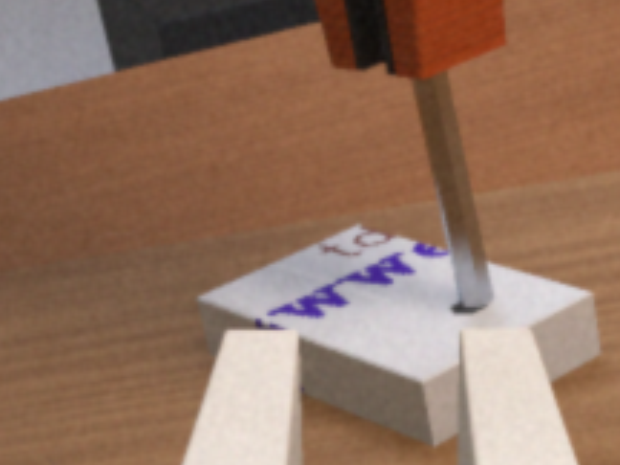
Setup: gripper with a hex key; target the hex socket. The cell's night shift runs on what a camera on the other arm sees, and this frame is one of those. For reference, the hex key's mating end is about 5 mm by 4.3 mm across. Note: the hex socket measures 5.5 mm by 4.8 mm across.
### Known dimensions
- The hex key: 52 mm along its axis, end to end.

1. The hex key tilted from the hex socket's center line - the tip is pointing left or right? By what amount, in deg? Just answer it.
Right, 2°
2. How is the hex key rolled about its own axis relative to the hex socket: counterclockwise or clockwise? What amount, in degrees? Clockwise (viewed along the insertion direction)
Can't tell exactly from this view: probably between 8° clockwise and 29° counterclockwise. I'd look again from closer, or from another side.
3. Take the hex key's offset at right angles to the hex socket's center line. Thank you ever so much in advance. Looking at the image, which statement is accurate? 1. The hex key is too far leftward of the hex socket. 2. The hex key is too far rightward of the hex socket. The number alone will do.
2
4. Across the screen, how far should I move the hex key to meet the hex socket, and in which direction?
1 mm to the left
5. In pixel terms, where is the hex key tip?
(477, 301)
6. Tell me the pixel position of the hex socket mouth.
(468, 306)
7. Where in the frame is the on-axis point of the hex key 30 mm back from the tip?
(433, 94)
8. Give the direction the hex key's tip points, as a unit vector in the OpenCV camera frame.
[0.18, 0.87, 0.46]
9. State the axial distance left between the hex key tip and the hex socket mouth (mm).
0 mm
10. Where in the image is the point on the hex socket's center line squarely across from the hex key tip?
(468, 305)
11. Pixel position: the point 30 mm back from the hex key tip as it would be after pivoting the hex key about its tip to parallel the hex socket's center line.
(441, 90)
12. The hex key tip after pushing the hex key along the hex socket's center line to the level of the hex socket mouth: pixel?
(477, 303)
